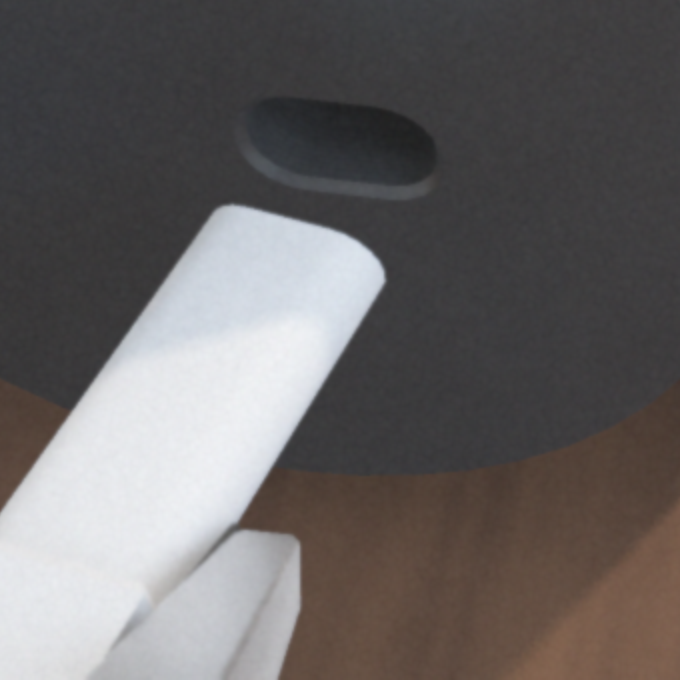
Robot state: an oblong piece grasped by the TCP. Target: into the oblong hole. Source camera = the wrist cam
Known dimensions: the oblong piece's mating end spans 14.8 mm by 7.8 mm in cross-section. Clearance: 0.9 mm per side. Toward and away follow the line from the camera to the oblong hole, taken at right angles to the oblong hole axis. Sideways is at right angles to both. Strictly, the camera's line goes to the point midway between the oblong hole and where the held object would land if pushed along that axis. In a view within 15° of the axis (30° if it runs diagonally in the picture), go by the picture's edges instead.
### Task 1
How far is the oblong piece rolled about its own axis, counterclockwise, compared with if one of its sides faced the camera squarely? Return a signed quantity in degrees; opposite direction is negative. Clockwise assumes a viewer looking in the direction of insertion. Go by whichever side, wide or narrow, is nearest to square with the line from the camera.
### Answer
+30
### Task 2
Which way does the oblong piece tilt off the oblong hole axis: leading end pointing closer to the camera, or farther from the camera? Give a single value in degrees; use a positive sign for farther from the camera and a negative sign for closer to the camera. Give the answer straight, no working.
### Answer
-9
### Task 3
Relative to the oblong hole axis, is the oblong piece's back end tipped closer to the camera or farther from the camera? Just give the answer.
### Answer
farther
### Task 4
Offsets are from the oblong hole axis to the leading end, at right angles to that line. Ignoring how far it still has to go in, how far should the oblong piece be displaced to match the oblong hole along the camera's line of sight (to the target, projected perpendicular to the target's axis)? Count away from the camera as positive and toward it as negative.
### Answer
+5 mm
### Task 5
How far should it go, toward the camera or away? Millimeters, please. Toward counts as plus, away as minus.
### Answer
-5 mm
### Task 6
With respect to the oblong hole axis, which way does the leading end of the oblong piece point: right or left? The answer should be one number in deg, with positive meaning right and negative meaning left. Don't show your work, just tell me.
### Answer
+8
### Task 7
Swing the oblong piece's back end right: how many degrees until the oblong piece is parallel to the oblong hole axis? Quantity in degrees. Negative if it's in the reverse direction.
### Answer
+8
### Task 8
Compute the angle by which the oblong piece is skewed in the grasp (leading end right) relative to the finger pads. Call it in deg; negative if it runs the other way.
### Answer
+11
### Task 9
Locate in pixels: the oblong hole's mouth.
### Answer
x=339, y=149
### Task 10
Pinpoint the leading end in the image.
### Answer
x=298, y=249
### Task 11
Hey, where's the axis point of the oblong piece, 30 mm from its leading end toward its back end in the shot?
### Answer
x=83, y=575
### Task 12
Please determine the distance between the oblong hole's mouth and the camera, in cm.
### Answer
17.4 cm
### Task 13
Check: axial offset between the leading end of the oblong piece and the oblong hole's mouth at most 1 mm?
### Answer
no
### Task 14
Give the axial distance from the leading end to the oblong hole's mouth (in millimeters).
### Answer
15 mm
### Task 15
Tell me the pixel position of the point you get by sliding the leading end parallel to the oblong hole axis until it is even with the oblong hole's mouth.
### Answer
x=356, y=117
